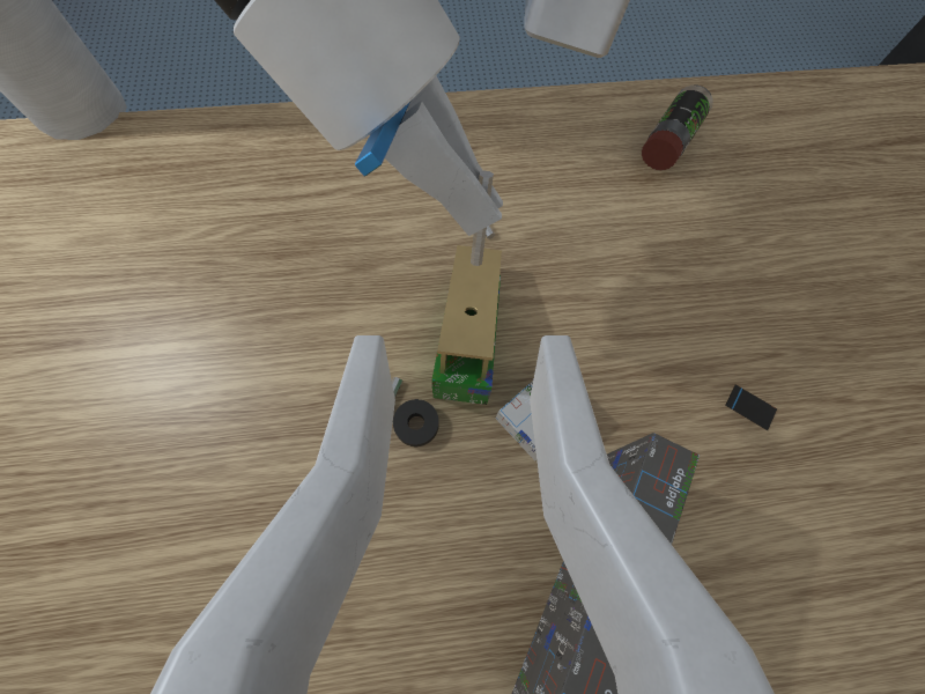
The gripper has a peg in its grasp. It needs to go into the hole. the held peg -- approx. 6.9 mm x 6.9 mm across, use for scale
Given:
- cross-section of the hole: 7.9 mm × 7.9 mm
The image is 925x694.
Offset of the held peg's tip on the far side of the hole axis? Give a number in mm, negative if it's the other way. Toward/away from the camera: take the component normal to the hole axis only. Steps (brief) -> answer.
Tip at (476, 262), hole at (471, 311)
Gap along the axis ≈ 40.4 mm
Pushed straight in, it lands at (470, 311)
Its miss has a component of 0.0 px farther from the camera
Scale that way ≈ 1.06 px/mm
Offset = 0.0 / 1.06 = 0.0 mm
=> 0.0

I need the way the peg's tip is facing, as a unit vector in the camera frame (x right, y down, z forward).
[-0.07, 0.66, 0.75]

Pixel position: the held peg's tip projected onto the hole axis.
(476, 262)

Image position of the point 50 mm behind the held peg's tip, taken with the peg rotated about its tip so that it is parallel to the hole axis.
(485, 184)
